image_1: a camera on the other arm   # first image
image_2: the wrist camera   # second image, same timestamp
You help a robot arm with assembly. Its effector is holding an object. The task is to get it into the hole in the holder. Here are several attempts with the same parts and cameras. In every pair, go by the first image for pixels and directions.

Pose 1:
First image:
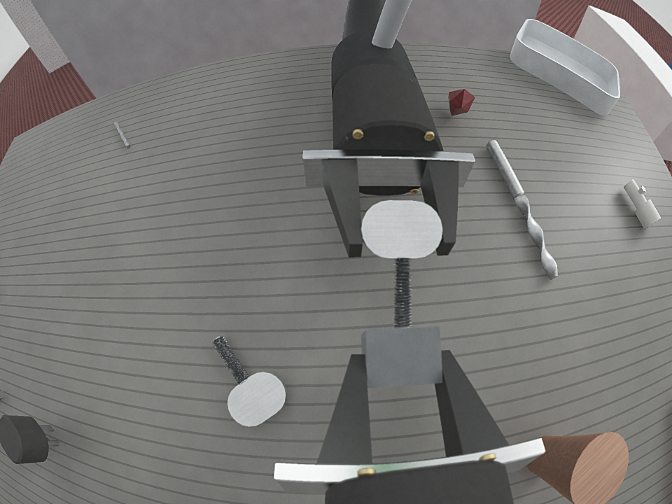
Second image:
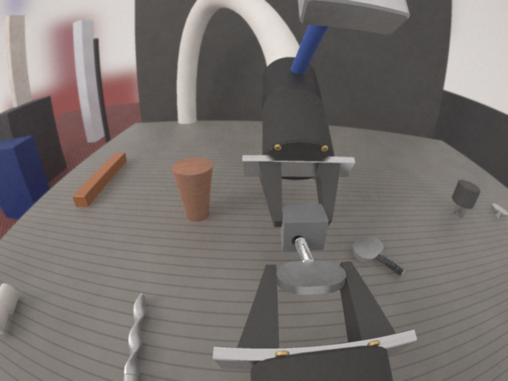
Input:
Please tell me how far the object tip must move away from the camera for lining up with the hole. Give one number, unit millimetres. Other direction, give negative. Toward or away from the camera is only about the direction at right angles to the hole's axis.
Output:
-0.3
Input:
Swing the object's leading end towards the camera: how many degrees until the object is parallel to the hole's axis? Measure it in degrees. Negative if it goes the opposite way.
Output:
15
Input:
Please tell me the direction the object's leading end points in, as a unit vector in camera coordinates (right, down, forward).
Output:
[0.01, 1.00, -0.07]

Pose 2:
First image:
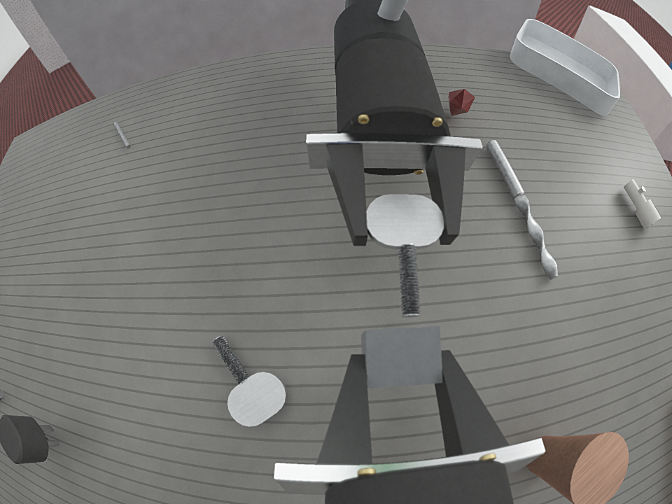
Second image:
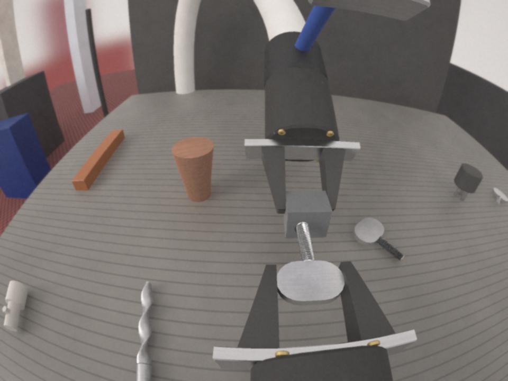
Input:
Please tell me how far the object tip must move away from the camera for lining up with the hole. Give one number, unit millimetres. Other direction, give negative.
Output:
7.0
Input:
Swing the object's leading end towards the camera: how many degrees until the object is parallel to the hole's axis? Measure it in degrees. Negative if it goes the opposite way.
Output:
0
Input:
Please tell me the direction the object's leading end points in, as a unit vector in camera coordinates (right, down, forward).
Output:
[0.00, 0.95, -0.31]

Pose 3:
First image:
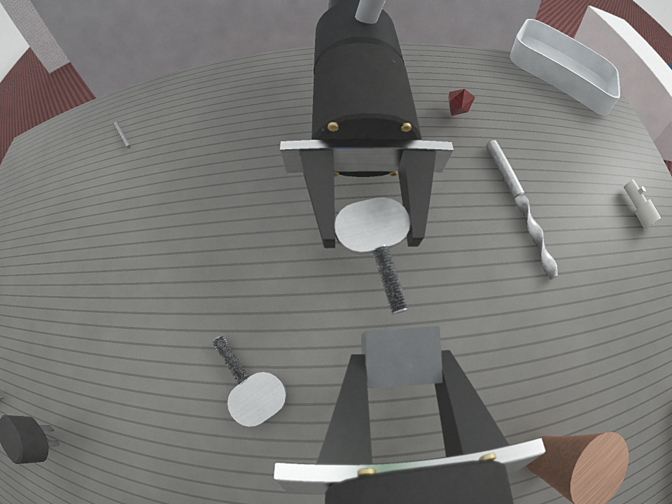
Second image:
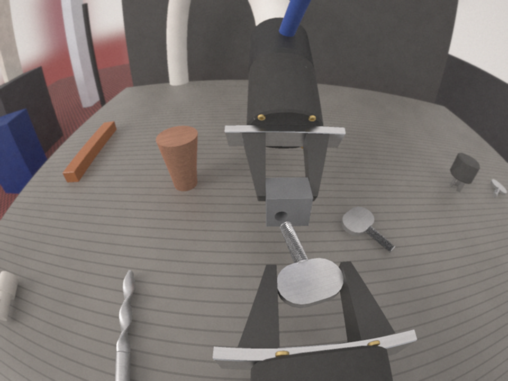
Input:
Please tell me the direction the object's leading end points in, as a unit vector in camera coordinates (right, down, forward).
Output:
[0.26, 0.91, -0.32]

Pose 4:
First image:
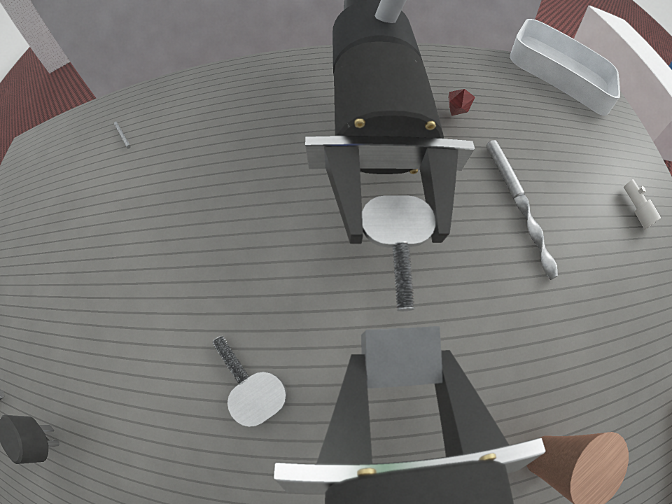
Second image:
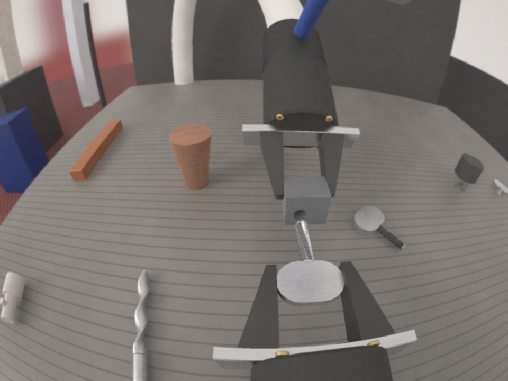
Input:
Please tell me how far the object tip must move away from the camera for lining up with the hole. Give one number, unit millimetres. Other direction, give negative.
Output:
0.0
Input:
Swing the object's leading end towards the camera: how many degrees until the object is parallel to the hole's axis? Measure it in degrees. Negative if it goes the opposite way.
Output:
0
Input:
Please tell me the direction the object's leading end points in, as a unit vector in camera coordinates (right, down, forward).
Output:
[0.02, 0.94, -0.33]

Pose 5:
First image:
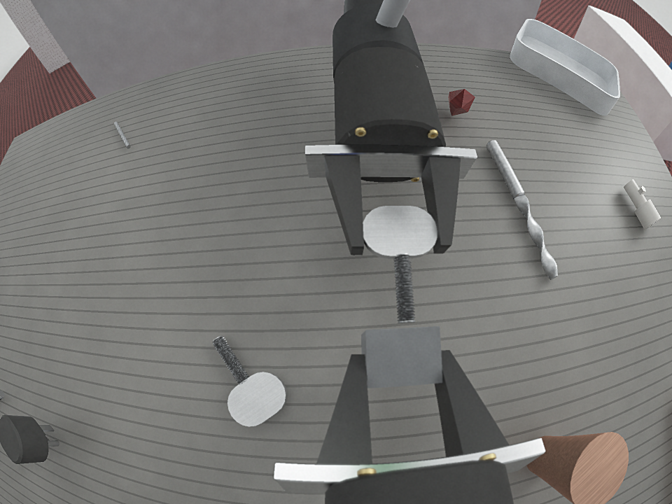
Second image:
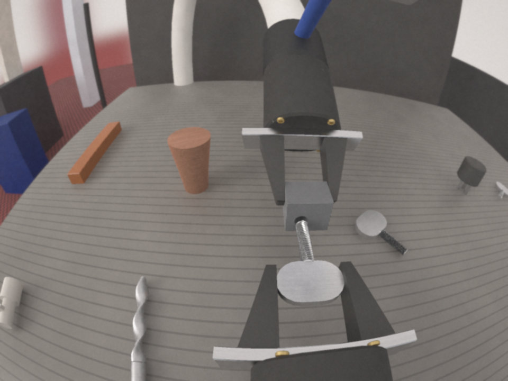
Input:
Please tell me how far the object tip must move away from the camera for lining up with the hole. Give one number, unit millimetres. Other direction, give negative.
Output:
0.0
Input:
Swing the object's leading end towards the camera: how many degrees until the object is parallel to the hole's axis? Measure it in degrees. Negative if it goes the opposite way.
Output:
0
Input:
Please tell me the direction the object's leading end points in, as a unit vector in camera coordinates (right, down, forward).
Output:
[0.02, 0.95, -0.32]
